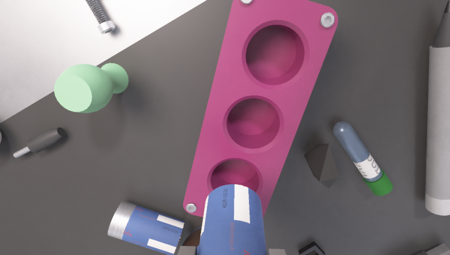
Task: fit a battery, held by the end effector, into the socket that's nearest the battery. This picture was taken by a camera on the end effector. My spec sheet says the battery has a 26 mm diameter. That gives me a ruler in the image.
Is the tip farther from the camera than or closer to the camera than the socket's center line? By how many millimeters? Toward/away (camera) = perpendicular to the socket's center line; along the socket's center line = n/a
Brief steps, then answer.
Tip at (233, 205), socket at (234, 183)
Gap along the axis ≈ 30.4 mm
Pushed straight in, it lands at (234, 173)
Its miss has a component of 10.1 px closer to the camera
Scale that way ≈ 1.53 px/mm
Offset = 10.1 / 1.53 = 6.6 mm
Answer: closer, 6.6 mm
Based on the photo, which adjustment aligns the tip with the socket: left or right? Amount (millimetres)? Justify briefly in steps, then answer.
Tip at (233, 205), socket at (234, 183)
Gap along the axis ≈ 30.4 mm
Pushed straight in, it lands at (234, 173)
Its miss has a component of 0.6 px left
Scale that way ≈ 1.74 px/mm
Offset = 0.6 / 1.74 = 0.3 mm
Answer: right, 0.3 mm
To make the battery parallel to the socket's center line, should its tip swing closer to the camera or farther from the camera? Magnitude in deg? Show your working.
If it were straight, the battery would be seen about 36° from end-on
It's seen about 45° from end-on
Its tail end leans 45 - 36 = 9° farther from the camera, so its tip points closer to the camera
Answer: farther, 9°
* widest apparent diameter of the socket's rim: 49 px
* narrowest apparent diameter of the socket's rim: 43 px
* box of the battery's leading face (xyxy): [205, 183, 261, 225]
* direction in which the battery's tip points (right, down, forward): [0.03, -0.49, 0.87]
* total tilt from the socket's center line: 9°
